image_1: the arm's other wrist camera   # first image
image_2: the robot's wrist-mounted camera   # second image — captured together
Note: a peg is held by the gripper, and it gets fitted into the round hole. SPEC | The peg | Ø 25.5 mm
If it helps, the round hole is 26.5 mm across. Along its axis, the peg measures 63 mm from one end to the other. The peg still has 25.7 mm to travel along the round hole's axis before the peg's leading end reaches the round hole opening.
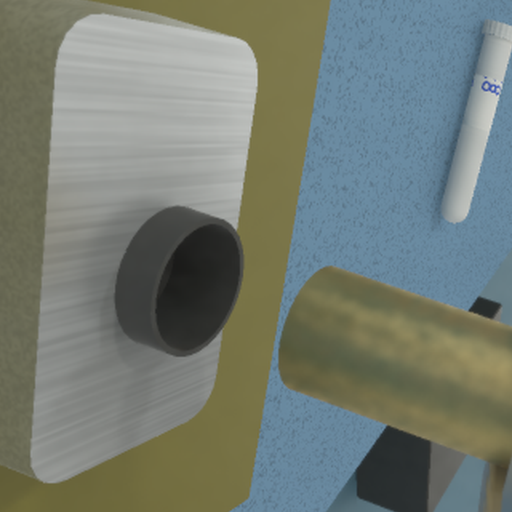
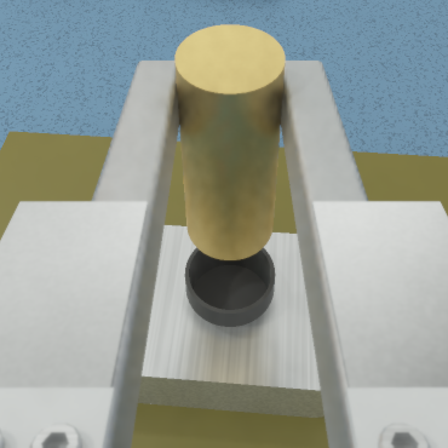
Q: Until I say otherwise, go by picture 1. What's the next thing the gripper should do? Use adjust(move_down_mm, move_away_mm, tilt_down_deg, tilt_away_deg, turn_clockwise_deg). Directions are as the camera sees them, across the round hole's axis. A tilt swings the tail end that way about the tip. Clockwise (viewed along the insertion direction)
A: adjust(0.0, 0.0, 0, 0, 0)
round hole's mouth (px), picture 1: (200, 288)
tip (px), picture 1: (314, 328)
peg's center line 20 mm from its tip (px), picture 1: (407, 361)
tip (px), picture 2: (230, 223)
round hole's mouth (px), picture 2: (230, 272)
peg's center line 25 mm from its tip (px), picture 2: (230, 166)
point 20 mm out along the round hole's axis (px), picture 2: (230, 234)
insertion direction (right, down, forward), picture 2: [0.00, 0.75, 0.66]
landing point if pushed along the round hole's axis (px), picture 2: (230, 272)
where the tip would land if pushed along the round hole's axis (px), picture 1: (200, 288)
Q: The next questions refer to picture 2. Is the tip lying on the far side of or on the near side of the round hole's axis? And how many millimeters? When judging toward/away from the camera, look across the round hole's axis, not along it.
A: 0.0 mm
